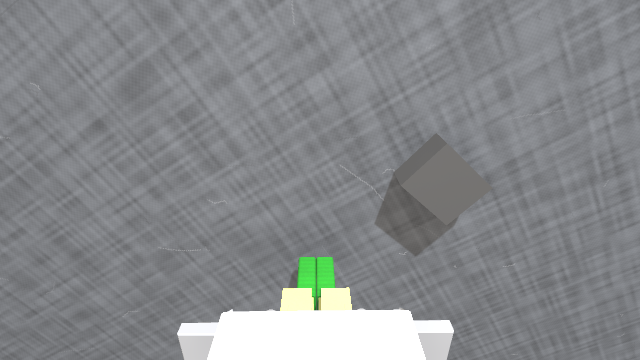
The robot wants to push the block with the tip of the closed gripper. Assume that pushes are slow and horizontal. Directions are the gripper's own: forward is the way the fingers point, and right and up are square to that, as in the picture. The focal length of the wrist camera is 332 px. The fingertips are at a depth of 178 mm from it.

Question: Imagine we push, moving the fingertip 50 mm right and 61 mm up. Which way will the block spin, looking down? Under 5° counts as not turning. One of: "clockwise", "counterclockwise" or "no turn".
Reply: clockwise
